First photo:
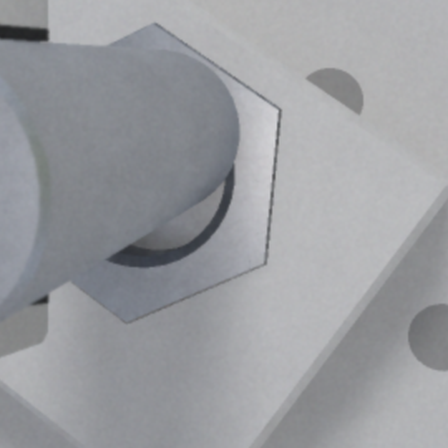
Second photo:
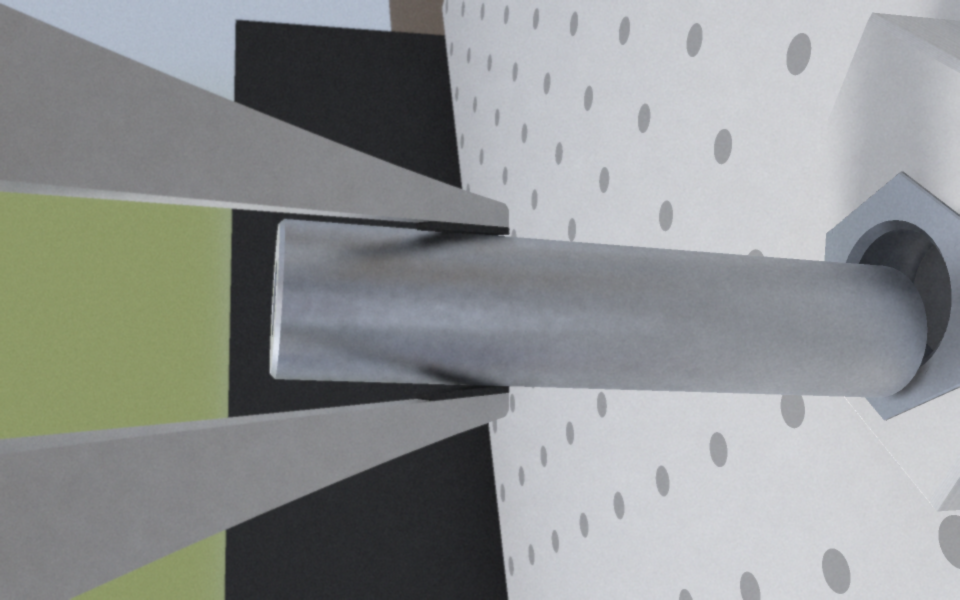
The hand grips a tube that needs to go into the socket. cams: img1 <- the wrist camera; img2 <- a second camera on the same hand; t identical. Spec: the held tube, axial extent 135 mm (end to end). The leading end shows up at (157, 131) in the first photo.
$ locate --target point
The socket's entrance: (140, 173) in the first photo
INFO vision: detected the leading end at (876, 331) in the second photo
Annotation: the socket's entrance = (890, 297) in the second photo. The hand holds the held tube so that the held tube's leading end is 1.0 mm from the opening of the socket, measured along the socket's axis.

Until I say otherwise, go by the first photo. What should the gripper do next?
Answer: Swing the tube's back end 3° toward the top of the picture, pivoting on its leading end. Shift the tube 3.4 mm to the left and 7.8 mm toward the bottom of the picture. Then guide it straight in.
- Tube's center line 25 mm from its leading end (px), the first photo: (129, 138)
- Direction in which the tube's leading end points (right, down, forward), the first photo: [0.30, -0.06, 0.95]
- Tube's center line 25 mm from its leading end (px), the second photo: (781, 326)
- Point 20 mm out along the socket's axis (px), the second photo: (813, 297)
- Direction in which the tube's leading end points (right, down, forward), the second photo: [0.97, 0.06, 0.25]
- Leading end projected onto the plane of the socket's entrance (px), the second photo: (880, 331)
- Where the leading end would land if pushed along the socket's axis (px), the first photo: (158, 131)
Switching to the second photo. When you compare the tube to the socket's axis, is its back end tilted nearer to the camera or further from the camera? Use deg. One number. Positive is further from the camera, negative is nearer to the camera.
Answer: -1
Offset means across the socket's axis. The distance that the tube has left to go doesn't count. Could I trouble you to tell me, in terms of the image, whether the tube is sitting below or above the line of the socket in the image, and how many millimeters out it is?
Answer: Below, 7.7 mm
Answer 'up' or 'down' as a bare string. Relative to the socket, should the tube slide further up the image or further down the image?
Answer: up
